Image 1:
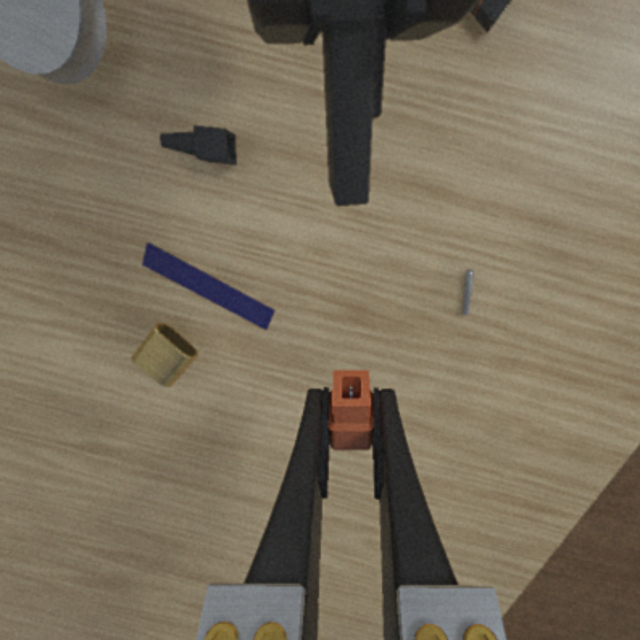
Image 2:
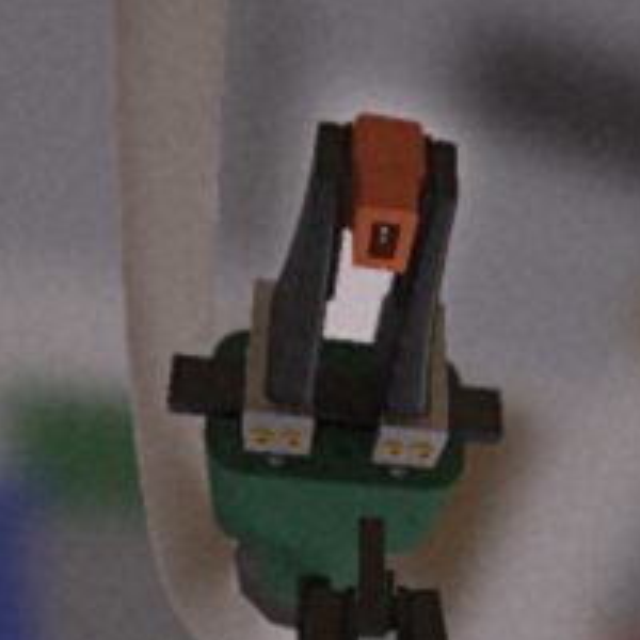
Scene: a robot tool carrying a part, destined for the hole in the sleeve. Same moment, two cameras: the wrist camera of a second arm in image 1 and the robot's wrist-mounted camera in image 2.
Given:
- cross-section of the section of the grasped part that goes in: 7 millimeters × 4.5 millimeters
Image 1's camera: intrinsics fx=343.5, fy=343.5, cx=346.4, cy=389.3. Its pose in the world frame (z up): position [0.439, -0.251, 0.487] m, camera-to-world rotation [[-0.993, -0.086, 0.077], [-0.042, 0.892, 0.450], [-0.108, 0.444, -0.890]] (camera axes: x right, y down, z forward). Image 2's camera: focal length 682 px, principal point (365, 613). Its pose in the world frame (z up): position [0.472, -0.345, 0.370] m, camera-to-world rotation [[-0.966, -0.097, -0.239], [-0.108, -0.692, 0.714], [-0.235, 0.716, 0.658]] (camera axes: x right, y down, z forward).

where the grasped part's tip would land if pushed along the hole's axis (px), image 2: (372, 281)
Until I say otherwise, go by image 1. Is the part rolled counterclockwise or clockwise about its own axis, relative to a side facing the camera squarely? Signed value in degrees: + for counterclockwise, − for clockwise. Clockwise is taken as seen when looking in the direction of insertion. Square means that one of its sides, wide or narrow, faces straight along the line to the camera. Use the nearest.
+9
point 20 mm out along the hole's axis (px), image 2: (384, 326)
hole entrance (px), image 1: (351, 387)
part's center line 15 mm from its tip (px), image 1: (347, 36)
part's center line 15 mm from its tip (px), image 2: (372, 608)
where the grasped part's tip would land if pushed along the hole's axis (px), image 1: (349, 415)
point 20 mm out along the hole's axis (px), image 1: (351, 333)
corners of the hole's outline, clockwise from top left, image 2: (373, 220), (402, 224), (393, 260), (366, 257)
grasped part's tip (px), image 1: (348, 194)
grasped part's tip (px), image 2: (372, 525)
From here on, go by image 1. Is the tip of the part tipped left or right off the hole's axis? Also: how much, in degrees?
0 deg
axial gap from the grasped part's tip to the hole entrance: 54 mm
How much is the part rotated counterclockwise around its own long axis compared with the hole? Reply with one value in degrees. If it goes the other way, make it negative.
+10
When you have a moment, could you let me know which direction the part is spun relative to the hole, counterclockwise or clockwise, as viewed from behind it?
Counterclockwise
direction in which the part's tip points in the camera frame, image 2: [0.00, -0.94, 0.34]
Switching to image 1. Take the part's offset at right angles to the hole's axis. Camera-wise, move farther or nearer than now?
Farther
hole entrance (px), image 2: (383, 241)
